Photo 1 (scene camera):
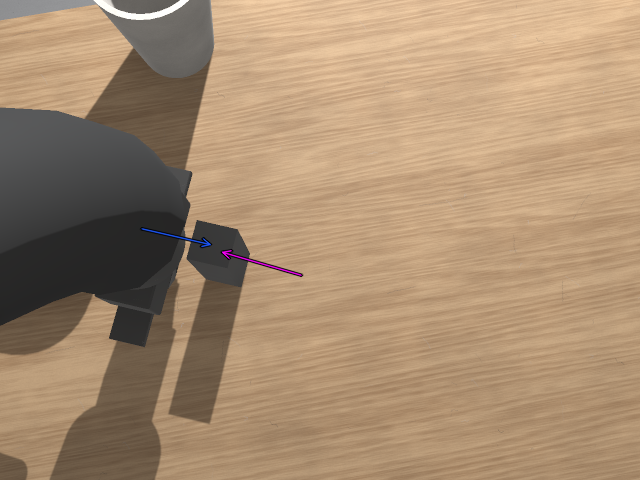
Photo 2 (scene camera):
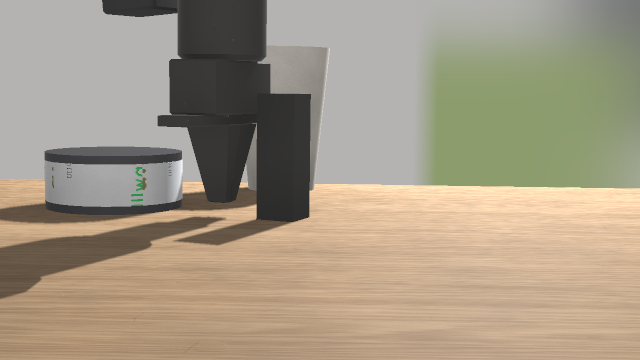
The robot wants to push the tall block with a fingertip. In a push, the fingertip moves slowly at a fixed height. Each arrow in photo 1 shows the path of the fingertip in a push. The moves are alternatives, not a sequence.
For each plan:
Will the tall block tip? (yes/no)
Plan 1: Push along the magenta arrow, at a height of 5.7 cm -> yes
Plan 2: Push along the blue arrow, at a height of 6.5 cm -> yes
